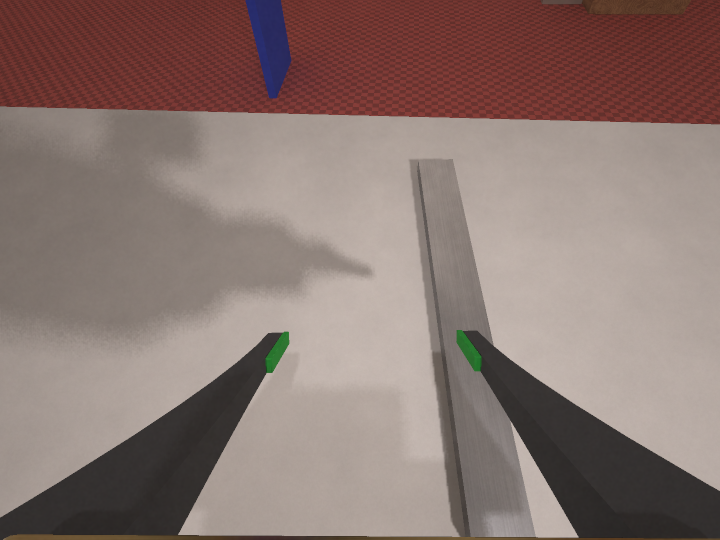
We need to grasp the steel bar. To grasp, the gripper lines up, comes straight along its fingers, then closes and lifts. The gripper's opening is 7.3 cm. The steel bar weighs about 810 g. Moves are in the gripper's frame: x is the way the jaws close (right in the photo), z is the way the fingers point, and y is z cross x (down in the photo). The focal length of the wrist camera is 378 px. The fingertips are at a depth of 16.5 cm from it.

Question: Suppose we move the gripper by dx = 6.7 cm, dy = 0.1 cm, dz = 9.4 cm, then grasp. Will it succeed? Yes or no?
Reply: Yes

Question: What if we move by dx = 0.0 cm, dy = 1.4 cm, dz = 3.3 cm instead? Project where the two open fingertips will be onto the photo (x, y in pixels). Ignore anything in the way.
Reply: (303, 340) and (441, 339)

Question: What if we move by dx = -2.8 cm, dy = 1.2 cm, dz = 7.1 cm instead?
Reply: (270, 316) and (385, 315)

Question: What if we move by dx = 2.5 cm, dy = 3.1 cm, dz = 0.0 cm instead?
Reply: (347, 403) and (510, 402)

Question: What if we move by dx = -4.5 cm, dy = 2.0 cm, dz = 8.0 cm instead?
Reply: (248, 325) and (358, 323)

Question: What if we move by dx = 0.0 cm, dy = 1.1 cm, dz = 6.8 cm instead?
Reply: (313, 316) and (431, 315)

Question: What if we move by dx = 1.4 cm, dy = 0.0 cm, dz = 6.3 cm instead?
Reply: (333, 301) and (455, 299)

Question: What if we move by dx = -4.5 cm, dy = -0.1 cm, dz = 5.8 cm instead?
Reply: (233, 303) and (356, 302)

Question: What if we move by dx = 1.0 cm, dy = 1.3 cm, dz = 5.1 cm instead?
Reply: (325, 328) and (452, 327)
